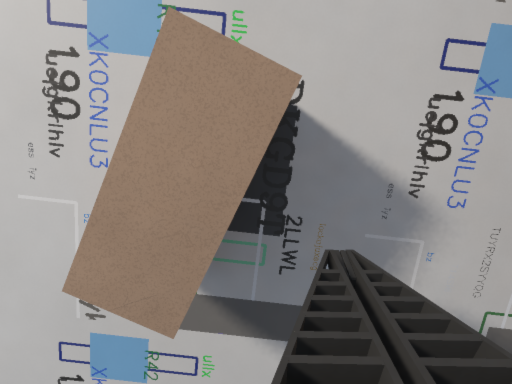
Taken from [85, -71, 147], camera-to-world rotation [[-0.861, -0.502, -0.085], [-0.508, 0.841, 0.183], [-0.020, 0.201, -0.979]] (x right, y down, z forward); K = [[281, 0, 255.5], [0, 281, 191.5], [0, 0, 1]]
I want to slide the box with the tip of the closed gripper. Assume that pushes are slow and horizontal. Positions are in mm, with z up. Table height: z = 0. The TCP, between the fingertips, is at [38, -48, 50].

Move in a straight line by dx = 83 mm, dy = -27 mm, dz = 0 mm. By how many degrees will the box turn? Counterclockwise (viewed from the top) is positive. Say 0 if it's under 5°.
41
